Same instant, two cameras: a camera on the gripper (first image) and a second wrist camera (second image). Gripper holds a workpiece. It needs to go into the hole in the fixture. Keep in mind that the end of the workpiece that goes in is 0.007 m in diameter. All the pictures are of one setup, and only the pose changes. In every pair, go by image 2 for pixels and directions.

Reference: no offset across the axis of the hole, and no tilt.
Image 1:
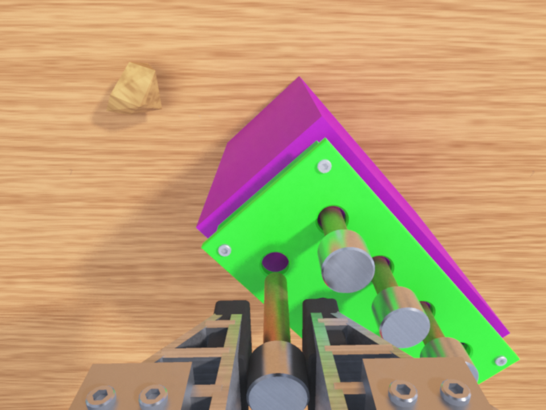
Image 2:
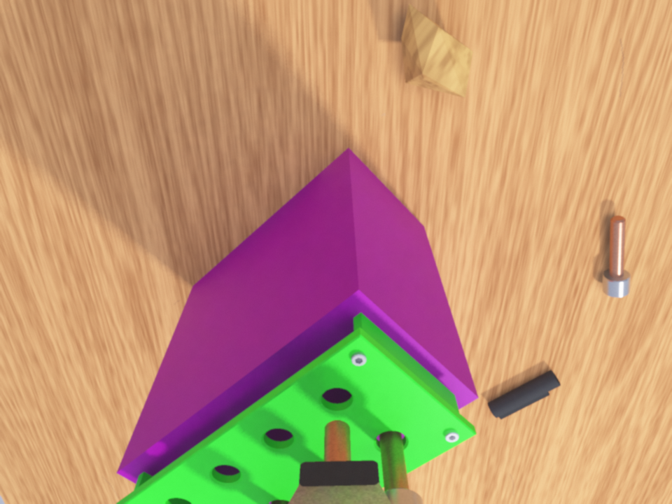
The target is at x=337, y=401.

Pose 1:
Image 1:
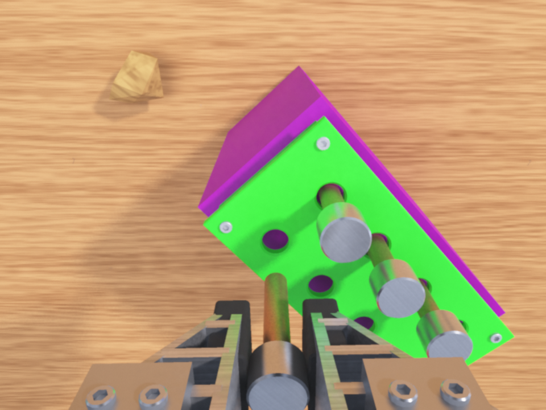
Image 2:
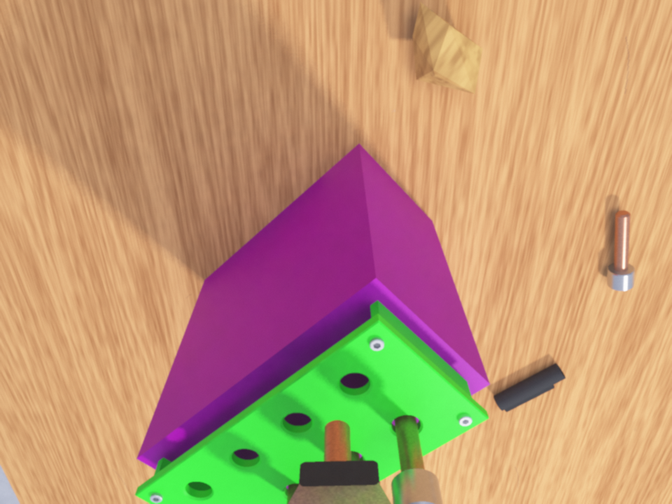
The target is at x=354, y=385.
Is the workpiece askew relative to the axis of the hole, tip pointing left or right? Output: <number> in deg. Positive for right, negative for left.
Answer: 0
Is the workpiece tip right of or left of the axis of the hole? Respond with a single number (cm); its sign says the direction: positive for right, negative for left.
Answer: -0.53
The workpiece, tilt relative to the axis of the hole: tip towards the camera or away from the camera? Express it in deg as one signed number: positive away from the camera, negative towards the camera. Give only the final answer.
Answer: 0

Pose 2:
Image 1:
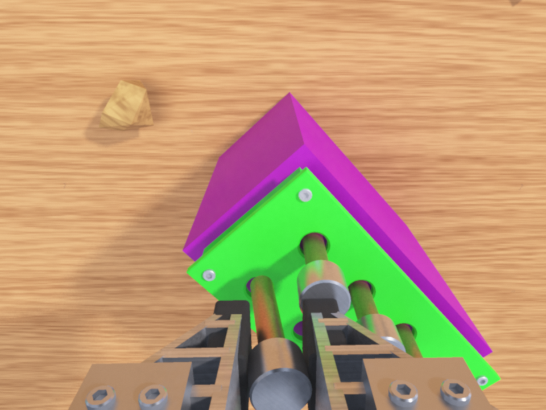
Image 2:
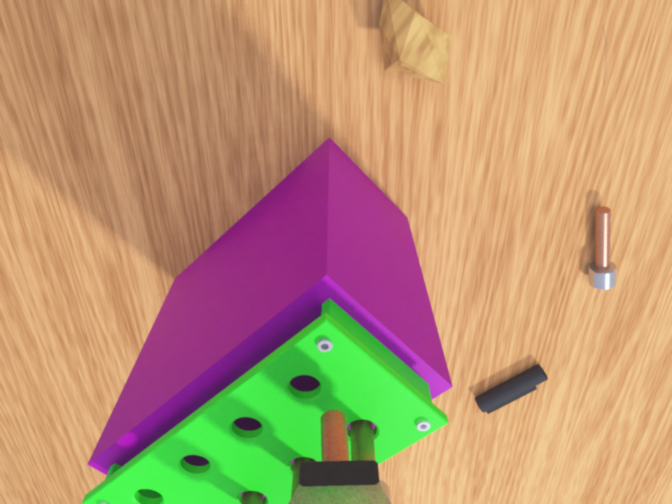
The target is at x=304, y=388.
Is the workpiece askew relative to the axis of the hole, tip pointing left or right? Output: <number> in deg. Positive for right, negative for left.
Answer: -3
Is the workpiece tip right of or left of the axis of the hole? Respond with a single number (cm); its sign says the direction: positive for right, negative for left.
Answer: 0.81
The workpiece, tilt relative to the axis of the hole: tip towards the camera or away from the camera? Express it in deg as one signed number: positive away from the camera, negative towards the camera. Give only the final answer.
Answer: -6

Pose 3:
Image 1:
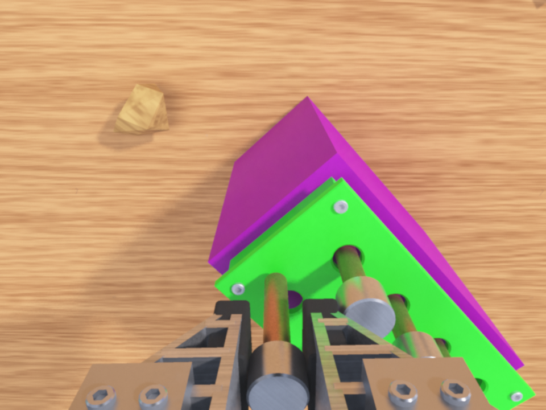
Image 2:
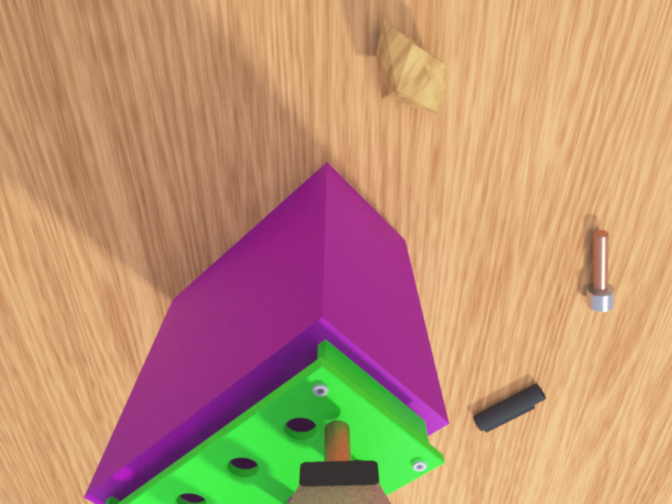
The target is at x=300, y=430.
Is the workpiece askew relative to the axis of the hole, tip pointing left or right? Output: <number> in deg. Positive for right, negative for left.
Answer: 0
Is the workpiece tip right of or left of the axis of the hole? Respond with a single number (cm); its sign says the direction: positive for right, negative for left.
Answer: 1.01
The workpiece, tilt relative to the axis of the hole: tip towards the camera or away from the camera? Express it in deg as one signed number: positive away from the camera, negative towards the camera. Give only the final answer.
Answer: 0

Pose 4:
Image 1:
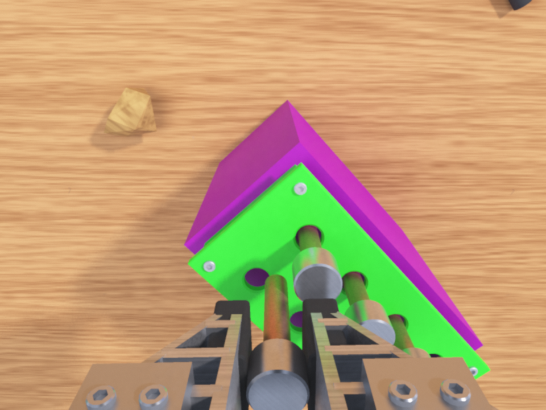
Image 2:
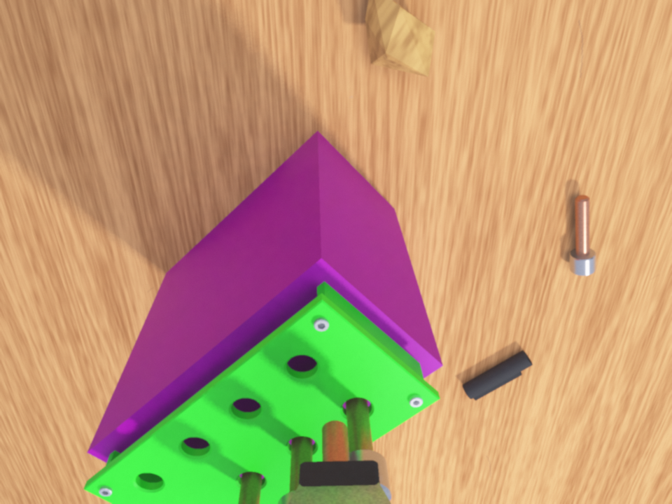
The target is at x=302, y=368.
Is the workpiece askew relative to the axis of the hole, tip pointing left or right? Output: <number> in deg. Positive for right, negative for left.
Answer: 0
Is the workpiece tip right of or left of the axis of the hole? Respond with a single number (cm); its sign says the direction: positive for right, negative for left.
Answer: 0.90
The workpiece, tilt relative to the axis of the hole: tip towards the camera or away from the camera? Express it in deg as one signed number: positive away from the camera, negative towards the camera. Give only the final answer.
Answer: 0
